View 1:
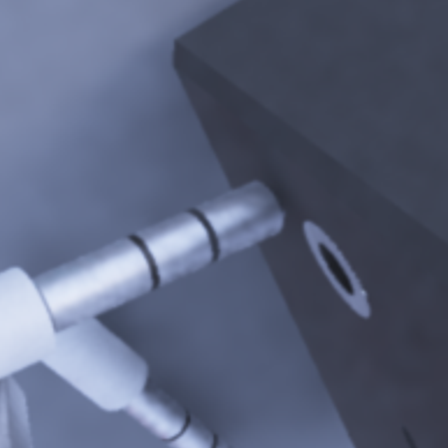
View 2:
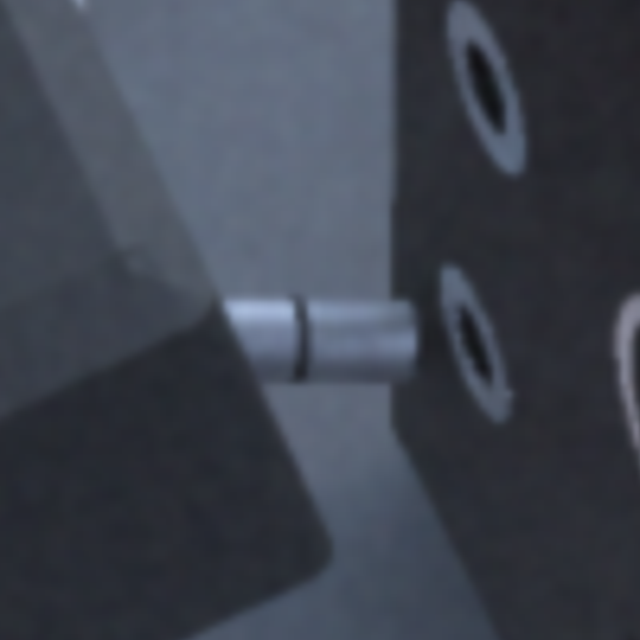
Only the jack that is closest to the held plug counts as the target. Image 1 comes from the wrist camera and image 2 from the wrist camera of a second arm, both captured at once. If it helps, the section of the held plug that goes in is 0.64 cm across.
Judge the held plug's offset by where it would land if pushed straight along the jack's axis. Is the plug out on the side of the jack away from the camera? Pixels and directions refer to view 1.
Yes
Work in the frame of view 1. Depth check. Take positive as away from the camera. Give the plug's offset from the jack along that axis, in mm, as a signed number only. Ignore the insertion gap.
+2
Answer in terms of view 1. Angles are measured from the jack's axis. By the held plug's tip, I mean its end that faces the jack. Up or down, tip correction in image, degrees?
Up 4.7°
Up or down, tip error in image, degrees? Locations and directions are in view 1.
Down 4.7°
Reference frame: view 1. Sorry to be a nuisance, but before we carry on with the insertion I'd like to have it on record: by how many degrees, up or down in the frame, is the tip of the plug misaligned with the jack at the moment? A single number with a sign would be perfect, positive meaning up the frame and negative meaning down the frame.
-4.7°
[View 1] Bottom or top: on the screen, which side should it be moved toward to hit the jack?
bottom
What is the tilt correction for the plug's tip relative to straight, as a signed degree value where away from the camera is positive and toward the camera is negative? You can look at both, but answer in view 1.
-18.8°
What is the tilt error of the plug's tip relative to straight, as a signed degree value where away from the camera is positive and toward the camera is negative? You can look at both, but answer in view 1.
+18.8°
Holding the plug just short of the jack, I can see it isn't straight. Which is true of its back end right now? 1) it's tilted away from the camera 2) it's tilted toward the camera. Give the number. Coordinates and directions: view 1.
2
